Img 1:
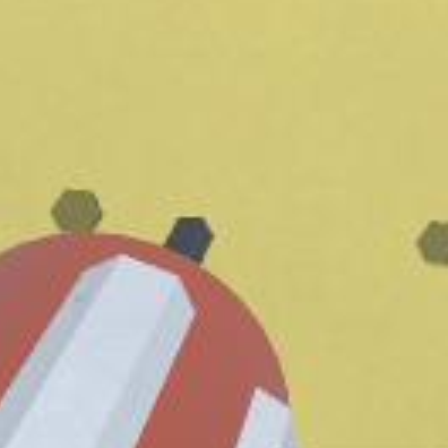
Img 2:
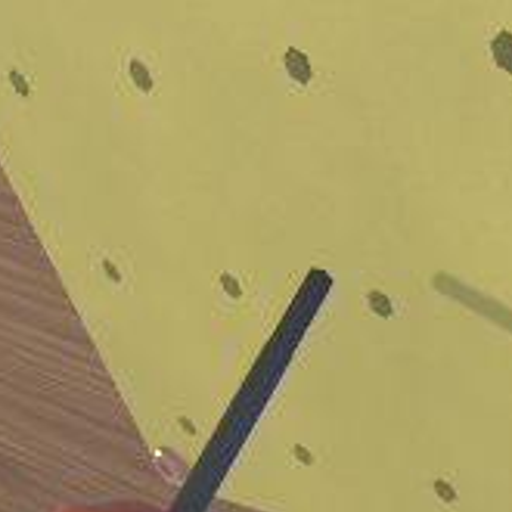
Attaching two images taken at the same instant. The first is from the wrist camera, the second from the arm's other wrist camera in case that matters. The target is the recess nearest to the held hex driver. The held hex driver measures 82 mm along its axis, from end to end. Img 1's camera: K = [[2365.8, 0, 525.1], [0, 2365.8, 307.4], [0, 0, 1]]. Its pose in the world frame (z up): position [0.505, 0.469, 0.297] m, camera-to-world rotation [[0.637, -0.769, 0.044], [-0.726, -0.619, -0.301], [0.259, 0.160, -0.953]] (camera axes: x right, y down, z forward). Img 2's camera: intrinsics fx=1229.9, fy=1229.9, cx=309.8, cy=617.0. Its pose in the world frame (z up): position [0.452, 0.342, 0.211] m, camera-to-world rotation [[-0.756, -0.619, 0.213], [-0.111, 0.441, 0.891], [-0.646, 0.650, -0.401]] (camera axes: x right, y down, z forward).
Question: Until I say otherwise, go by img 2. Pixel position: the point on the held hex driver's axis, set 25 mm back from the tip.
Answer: (211, 466)
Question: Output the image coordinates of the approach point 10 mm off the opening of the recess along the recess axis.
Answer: (321, 355)
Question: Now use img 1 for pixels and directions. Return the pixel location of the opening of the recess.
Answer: (77, 213)
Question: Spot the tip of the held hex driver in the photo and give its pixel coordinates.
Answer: (191, 235)
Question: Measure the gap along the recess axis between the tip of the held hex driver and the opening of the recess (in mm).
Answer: 6 mm
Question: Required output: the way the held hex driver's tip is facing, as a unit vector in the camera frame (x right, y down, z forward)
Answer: [0.00, -0.29, 0.96]
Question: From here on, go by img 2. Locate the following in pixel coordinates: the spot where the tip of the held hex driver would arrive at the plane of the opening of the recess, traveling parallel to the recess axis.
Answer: (360, 244)
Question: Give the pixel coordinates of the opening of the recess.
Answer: (380, 303)
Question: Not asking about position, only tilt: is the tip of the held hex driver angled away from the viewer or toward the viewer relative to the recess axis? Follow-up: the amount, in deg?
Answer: Away, 0.8°
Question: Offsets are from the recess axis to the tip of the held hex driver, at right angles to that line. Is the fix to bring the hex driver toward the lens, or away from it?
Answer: Away from the lens, 4 mm.
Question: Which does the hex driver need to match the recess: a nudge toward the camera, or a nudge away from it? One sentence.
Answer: It needs a nudge away from the camera.
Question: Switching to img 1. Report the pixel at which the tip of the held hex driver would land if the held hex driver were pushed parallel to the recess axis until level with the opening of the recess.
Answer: (180, 223)
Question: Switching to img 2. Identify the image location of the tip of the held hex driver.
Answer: (321, 277)
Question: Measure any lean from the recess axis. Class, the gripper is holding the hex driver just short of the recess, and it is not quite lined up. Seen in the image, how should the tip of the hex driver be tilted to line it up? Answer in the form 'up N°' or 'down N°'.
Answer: down 16.7°
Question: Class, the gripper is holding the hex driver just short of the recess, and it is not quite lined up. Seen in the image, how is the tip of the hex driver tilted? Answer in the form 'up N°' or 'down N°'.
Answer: up 16.7°
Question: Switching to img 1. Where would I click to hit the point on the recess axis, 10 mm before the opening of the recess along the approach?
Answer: (88, 231)
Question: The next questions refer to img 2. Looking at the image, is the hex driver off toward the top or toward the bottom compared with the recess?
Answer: It's off toward the top of the image.
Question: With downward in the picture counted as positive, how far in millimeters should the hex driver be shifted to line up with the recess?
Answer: +6 mm
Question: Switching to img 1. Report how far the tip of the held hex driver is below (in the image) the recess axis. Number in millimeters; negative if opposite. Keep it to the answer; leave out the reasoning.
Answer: 1
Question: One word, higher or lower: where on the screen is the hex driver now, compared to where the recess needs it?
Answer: lower
